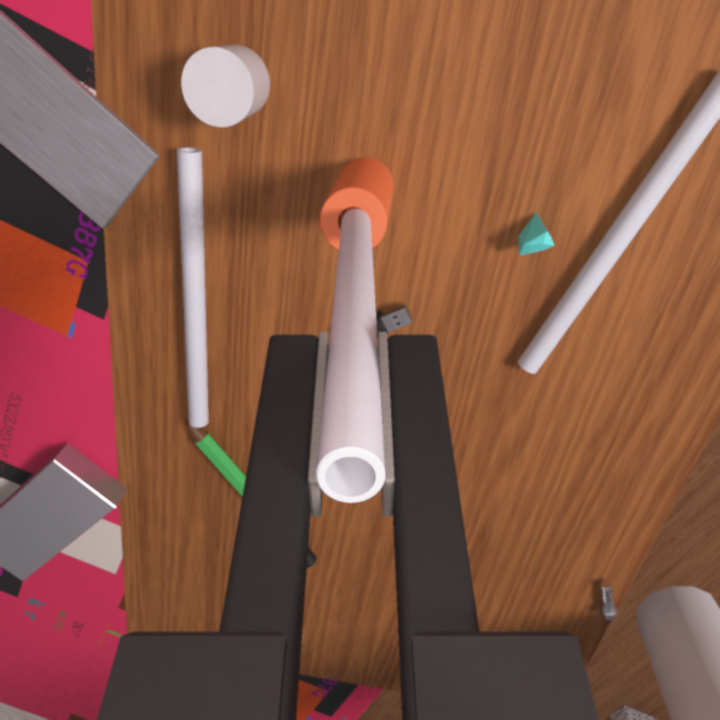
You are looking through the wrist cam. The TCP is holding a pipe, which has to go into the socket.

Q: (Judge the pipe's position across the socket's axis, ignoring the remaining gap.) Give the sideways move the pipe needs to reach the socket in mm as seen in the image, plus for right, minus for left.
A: -1 mm
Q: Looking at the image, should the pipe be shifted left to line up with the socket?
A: Yes
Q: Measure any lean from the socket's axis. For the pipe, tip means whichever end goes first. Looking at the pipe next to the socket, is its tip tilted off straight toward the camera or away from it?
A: Its tip is tilted off away from the camera.
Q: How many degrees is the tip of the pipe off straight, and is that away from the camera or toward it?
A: 3°, away from the camera
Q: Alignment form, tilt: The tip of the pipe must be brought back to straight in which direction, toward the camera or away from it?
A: The tip must be brought back 3° toward the camera.
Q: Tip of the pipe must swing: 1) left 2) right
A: 2
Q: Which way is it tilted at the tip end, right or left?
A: left
